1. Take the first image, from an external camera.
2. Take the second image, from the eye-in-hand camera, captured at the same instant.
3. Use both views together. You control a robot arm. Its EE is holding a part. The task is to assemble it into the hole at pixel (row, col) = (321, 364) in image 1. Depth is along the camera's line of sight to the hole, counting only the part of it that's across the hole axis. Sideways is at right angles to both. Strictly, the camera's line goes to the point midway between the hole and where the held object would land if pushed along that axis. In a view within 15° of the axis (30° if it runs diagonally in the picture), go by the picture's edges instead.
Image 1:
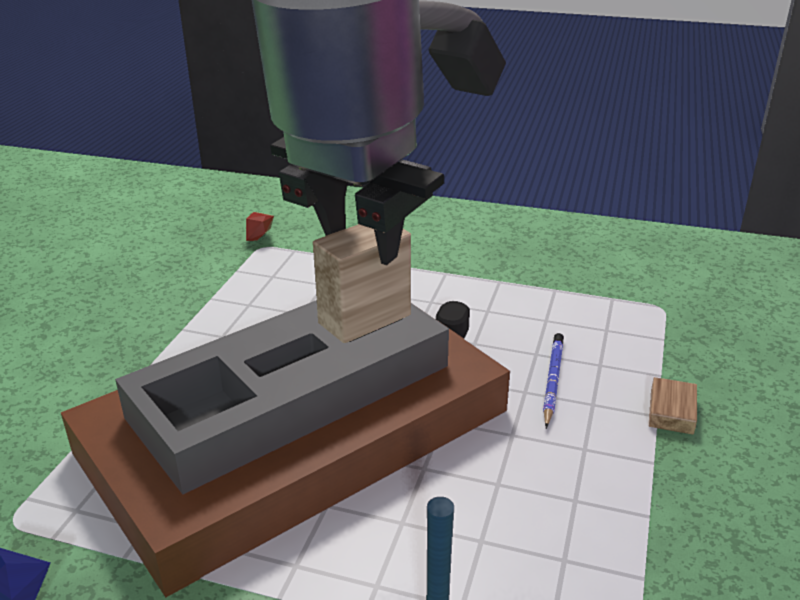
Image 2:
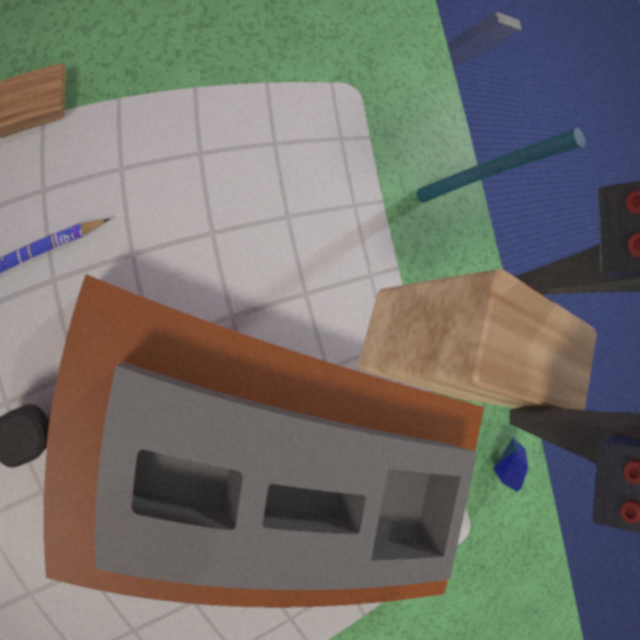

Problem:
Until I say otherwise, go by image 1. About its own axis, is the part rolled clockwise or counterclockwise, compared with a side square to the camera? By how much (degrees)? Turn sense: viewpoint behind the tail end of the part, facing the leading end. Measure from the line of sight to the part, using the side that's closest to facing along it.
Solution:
35° counterclockwise

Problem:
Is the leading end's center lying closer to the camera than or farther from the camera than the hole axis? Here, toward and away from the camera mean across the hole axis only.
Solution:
closer

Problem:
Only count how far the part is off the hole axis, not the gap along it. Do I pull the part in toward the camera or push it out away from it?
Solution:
Push it out away from the camera, 100 mm.

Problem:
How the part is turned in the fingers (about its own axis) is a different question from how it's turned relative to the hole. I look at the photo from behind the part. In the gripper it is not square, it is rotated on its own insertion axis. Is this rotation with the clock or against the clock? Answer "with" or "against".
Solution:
with

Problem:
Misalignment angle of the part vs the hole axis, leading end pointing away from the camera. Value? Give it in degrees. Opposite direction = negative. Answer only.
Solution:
0
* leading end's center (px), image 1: (364, 318)
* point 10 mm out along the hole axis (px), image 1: (364, 309)
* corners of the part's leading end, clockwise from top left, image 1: (318, 322), (383, 296), (410, 315), (344, 343)
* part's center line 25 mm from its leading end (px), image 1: (363, 280)
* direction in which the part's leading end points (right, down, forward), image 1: [0.01, 0.84, 0.54]
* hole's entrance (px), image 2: (187, 493)
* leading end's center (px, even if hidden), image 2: (423, 348)
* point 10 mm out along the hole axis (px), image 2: (189, 501)
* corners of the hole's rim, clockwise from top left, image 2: (138, 447), (244, 471), (235, 531), (130, 513)
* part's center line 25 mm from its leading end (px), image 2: (474, 349)
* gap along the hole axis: 68 mm
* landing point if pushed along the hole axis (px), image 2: (338, 345)
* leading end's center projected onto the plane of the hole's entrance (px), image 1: (367, 412)
